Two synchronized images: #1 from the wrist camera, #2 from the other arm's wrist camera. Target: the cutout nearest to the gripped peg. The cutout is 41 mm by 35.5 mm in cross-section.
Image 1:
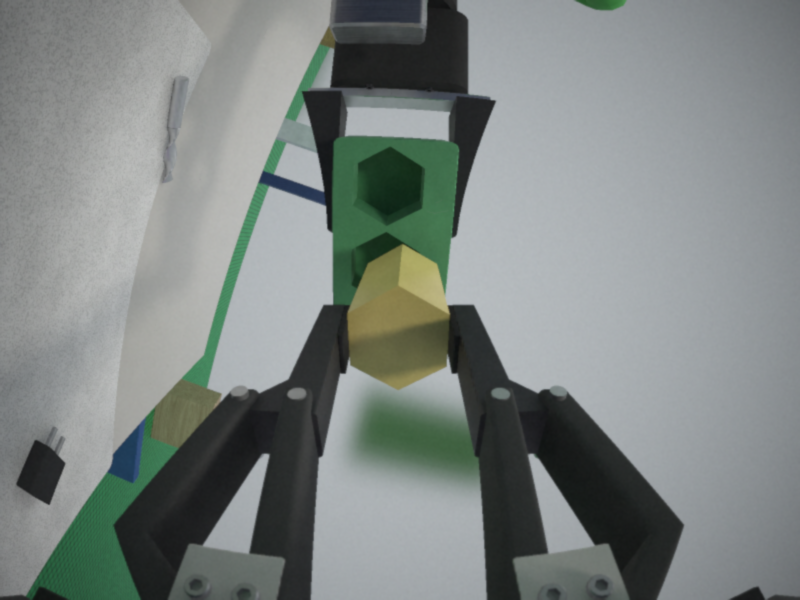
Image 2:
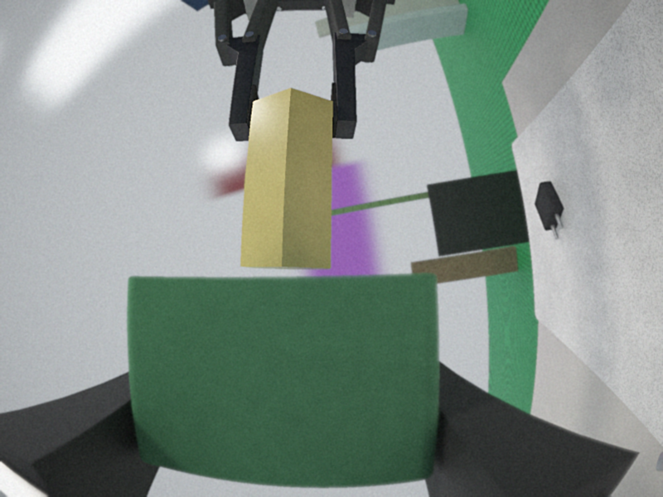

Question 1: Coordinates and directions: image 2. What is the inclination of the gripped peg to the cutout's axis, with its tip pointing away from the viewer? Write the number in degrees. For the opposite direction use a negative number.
6

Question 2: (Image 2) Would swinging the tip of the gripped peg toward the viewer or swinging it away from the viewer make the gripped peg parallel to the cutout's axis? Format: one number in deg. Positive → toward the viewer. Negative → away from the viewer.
6

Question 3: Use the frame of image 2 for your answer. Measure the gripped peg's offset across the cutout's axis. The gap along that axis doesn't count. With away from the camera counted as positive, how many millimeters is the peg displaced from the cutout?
4.3 mm

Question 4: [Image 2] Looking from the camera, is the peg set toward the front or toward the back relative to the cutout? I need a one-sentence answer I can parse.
It is set toward the back.

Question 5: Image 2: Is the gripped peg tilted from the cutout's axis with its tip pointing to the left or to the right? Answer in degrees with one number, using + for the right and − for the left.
-1

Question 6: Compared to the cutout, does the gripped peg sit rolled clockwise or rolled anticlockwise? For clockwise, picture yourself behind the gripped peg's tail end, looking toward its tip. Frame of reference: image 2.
anticlockwise

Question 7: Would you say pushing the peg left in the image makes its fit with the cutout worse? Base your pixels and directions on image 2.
Yes

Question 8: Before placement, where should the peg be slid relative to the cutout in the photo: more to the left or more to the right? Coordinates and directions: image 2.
It should be slid more to the right.
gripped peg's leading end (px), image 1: [402, 282]
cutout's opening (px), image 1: [384, 269]
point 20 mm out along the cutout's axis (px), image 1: [383, 283]
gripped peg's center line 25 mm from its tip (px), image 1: [401, 298]
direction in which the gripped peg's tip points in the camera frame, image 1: [0.03, -0.34, 0.94]
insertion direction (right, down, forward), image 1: [0.00, -0.42, 0.91]
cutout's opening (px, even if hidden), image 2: [310, 293]
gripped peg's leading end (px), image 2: [287, 268]
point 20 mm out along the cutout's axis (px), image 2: [309, 243]
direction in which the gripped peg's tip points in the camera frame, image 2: [-0.01, 1.00, -0.10]
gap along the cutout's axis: 10.4 mm
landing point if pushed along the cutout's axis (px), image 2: [287, 293]
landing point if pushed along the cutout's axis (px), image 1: [402, 275]

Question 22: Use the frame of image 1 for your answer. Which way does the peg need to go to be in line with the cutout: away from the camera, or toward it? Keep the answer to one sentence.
It needs to go toward the camera.

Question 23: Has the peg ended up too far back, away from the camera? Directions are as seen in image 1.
Yes

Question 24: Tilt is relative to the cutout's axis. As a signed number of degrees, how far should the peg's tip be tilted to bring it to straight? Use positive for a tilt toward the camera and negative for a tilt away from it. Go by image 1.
+5°

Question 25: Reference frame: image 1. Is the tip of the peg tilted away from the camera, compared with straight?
Yes
